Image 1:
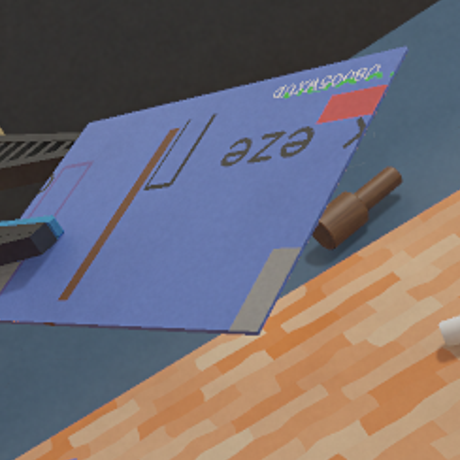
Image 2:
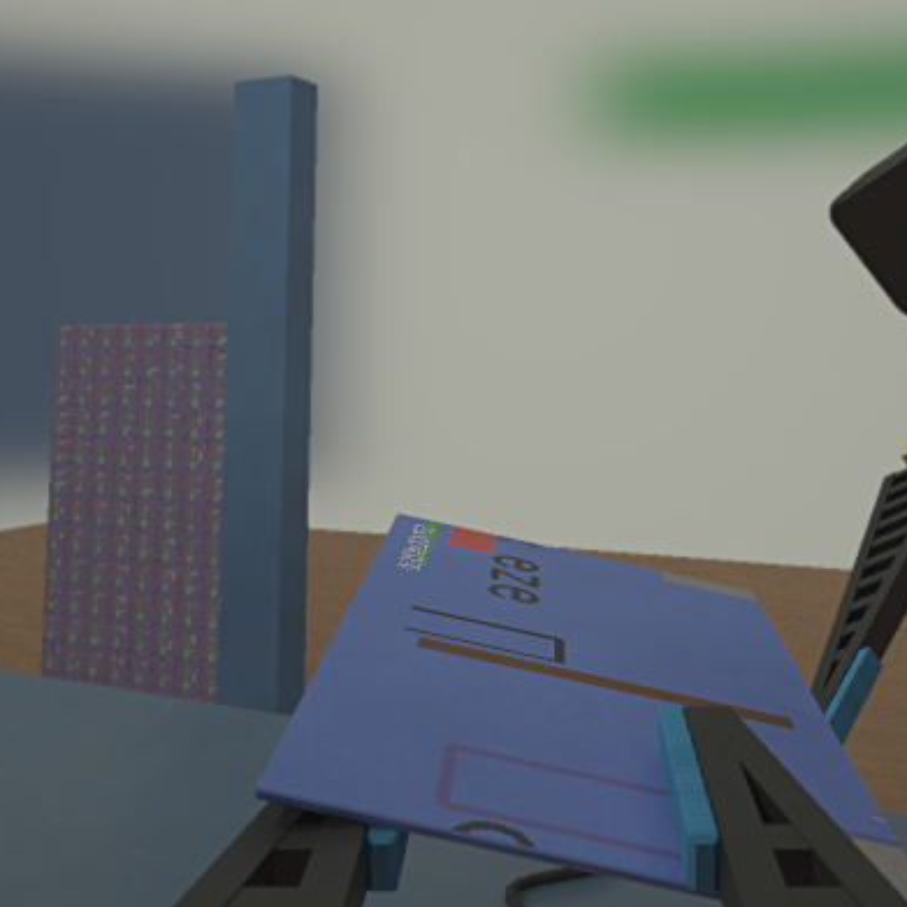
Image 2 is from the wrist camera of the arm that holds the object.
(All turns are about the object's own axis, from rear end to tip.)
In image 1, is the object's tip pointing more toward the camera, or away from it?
toward
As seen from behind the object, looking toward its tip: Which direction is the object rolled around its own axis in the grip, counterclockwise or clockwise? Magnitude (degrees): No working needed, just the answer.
clockwise, 12 degrees
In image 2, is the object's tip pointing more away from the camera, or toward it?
away
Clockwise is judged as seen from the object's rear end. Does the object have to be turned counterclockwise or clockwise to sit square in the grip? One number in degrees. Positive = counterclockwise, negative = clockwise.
12
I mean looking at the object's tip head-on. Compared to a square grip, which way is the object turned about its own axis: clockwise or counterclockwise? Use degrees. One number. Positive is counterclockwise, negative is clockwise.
12
